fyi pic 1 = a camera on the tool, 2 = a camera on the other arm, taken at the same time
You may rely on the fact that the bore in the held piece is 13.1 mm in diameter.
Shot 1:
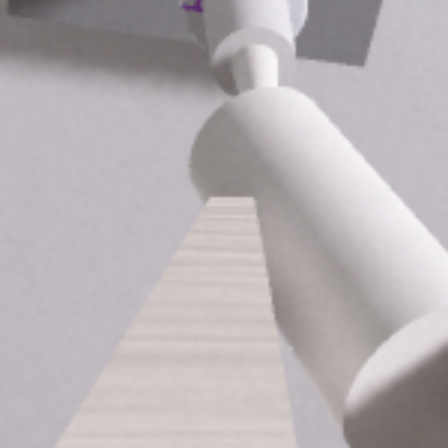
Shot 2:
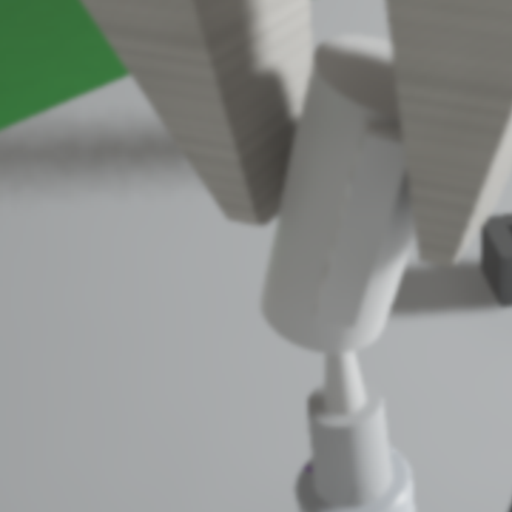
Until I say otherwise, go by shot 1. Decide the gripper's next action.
Tilt the held piece's back end 18 degrees left and 3 degrees toward the camera, pivoting on its leading end. Move the held piece 1 mm right and 1 mm toward the camera. Then guide it straight on.
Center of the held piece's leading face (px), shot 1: [257, 149]
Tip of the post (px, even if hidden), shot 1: [261, 111]
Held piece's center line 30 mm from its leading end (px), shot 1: [390, 330]
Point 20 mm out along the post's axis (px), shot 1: [278, 216]
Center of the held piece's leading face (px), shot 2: [322, 310]
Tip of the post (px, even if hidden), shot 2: [337, 342]
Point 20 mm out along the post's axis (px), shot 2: [323, 220]
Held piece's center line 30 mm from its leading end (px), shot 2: [374, 127]
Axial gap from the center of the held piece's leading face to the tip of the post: 6 mm
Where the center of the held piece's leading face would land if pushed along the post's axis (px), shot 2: [327, 346]
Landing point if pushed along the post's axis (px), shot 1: [252, 119]
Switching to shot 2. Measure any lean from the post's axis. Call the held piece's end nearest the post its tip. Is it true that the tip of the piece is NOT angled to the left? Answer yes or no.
no
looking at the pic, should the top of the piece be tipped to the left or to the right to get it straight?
left
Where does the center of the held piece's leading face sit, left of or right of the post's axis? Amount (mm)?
Left, 1 mm
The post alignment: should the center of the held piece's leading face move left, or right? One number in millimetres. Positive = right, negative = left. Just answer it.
1
